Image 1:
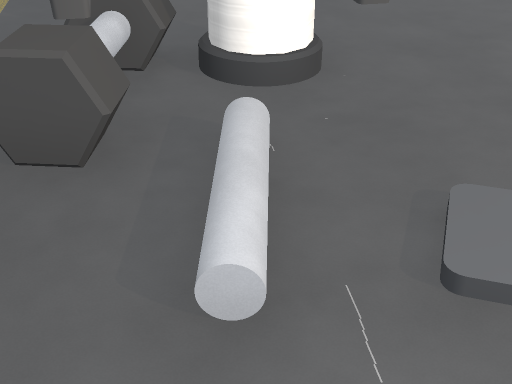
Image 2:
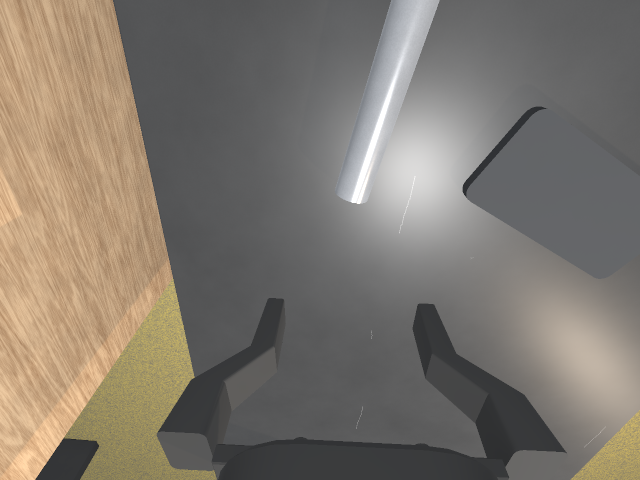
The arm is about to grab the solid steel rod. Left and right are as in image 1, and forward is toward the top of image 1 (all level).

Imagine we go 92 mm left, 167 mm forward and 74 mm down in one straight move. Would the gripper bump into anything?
Yes.
